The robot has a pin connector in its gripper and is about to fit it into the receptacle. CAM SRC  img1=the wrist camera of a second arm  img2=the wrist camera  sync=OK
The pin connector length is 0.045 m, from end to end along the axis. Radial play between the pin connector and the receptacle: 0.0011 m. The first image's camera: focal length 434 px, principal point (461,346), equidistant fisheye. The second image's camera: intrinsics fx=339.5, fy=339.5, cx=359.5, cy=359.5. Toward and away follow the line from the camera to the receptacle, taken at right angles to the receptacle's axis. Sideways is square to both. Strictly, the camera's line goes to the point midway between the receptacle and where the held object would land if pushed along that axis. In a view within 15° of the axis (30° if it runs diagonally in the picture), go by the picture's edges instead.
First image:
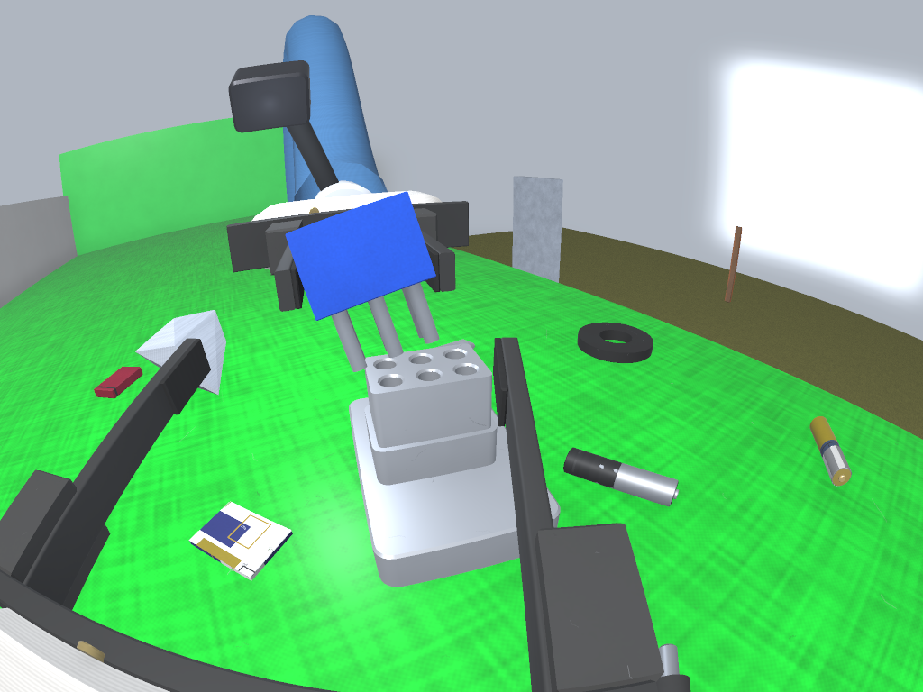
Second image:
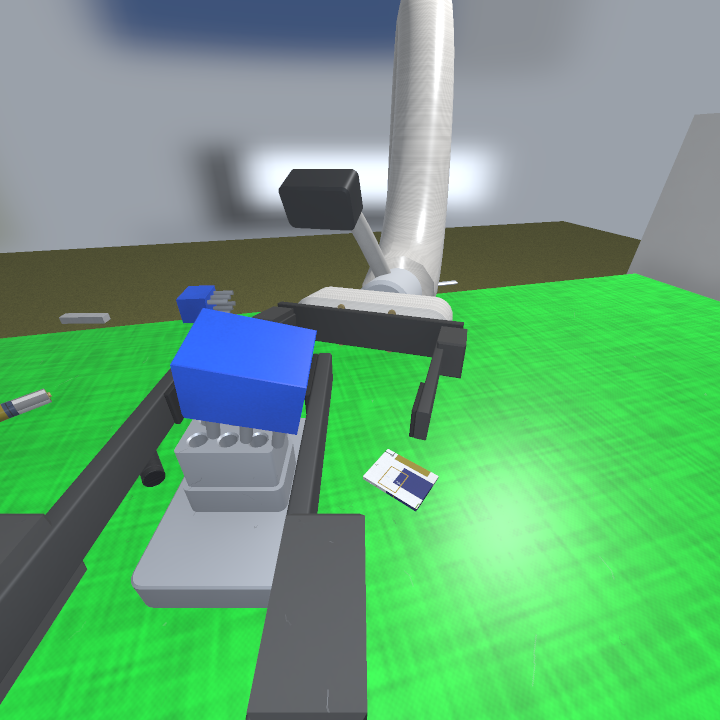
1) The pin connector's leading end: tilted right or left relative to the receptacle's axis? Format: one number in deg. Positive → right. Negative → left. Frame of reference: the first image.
16

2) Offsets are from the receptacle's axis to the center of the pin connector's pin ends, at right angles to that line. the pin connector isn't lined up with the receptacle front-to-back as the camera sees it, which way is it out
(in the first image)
back, away from the camera

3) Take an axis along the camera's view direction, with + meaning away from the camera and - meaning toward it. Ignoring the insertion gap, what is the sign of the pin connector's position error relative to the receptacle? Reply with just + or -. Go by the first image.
+

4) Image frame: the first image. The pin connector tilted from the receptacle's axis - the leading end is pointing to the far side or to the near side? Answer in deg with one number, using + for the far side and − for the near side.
-12

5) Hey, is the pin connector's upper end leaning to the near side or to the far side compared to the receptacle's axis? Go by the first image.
Far side
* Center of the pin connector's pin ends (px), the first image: (394,351)
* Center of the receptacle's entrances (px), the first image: (424,366)
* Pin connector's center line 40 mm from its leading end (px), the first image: (351,232)
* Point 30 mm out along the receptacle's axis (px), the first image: (420,276)
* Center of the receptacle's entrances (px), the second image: (232,429)
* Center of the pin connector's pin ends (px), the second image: (250,425)
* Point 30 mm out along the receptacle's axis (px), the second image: (216,368)
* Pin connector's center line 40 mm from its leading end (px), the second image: (251,357)
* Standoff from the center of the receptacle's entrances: 5 mm
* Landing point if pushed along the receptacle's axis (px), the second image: (252,434)
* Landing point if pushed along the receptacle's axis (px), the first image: (395,365)

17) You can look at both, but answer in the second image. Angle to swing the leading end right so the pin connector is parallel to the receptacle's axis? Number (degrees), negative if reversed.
6

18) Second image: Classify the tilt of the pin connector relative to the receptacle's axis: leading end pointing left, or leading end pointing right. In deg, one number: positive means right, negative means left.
-6
